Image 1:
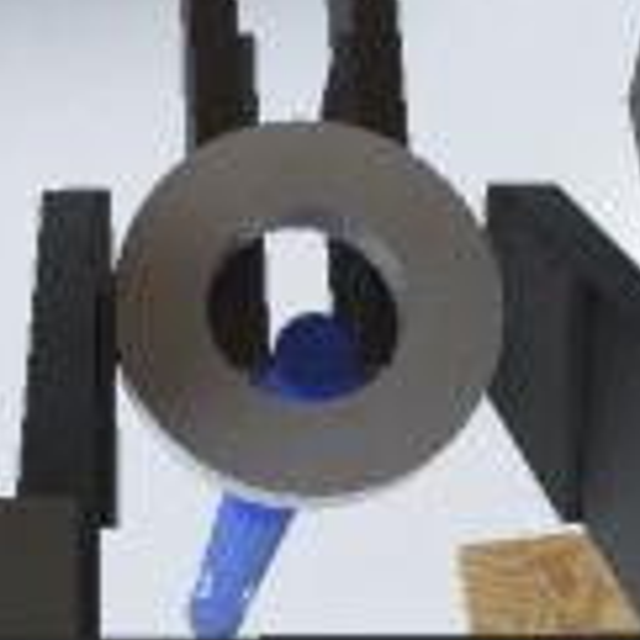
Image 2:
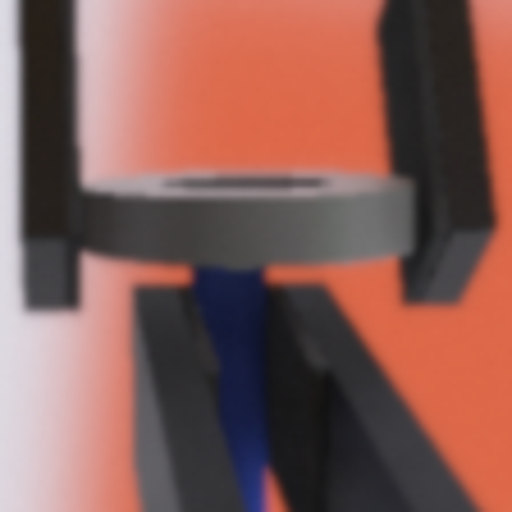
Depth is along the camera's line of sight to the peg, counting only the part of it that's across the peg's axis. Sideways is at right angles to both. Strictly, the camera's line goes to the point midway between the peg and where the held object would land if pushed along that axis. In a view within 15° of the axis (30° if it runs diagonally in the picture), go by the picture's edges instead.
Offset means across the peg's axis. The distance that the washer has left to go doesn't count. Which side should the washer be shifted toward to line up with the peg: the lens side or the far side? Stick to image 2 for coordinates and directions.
the far side

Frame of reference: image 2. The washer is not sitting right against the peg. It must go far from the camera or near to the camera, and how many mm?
Far from the camera, by 2 mm.

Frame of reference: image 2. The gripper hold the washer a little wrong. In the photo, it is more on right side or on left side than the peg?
Right side

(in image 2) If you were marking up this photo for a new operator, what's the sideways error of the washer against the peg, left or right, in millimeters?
Right, 2 mm

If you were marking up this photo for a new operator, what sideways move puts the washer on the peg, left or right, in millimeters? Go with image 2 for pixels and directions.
Left, 2 mm
